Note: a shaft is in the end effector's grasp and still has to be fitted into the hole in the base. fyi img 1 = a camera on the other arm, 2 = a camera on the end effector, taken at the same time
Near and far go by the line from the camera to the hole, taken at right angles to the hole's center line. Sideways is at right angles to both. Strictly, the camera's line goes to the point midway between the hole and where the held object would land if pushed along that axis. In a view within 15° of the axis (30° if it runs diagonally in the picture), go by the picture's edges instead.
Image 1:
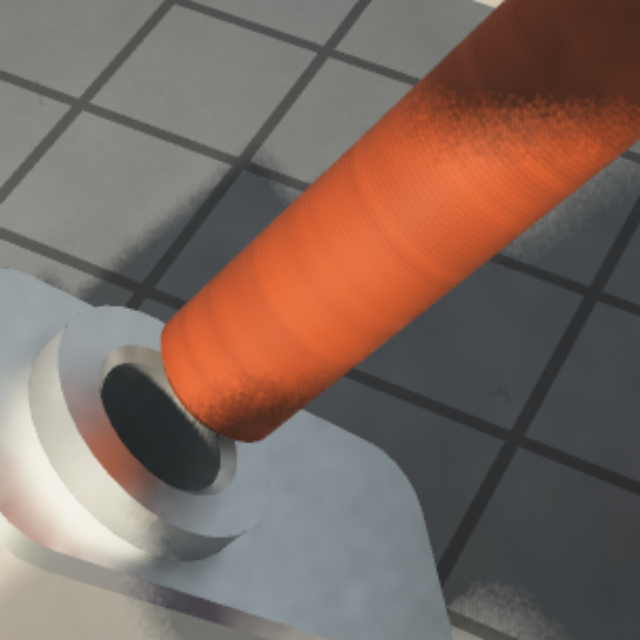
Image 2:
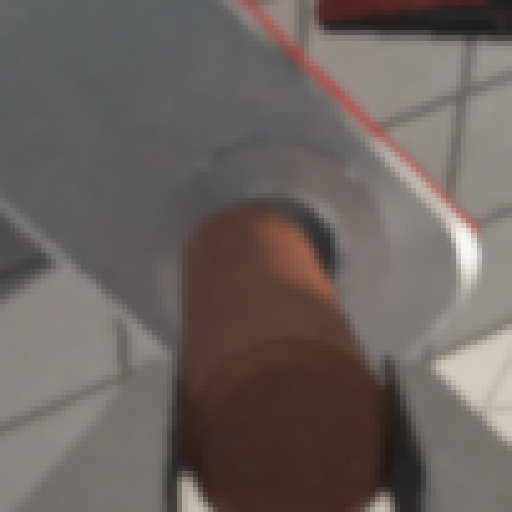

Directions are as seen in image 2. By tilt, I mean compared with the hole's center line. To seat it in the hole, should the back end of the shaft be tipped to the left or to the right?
left
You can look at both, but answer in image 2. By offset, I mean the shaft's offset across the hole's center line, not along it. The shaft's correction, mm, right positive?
4 mm
